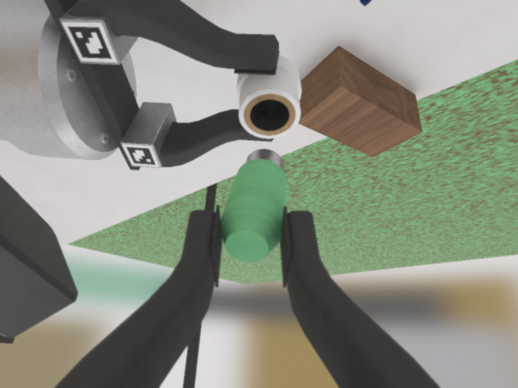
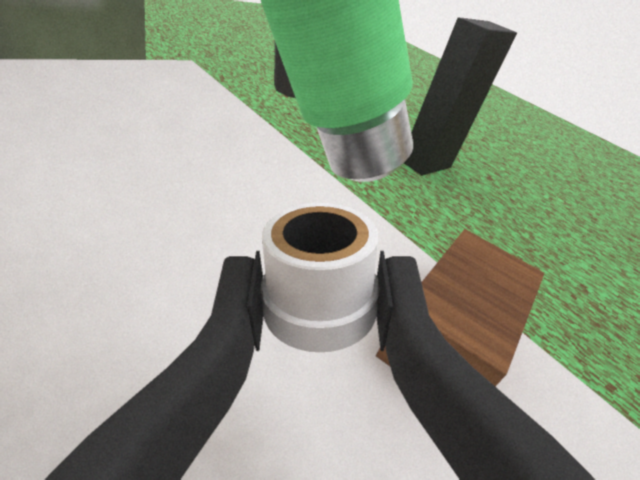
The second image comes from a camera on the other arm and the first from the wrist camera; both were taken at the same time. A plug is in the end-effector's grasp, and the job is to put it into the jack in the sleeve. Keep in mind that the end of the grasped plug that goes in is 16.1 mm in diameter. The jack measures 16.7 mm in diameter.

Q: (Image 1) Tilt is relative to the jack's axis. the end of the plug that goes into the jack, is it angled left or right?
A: right
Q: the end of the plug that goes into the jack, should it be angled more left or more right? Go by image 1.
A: left
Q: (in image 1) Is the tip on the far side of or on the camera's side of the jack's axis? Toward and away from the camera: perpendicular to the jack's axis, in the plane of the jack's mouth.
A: far side
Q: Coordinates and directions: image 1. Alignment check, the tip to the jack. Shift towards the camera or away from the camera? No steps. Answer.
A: towards
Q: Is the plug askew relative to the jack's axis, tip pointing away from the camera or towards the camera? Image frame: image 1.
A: away
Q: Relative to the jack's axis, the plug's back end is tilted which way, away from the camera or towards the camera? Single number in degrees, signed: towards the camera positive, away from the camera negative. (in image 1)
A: 18
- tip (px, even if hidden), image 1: [265, 163]
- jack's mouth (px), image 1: [269, 116]
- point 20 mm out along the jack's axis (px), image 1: [270, 149]
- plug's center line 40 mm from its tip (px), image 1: [251, 225]
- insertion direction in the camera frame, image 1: [0.00, -0.79, 0.62]
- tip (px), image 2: [373, 163]
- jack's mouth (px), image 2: [319, 231]
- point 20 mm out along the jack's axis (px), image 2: [319, 146]
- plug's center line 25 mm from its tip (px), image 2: [338, 31]
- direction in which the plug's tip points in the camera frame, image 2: [0.30, 0.71, 0.64]
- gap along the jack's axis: 17.5 mm
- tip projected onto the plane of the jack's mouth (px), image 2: [367, 237]
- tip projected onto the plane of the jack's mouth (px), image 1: [264, 134]
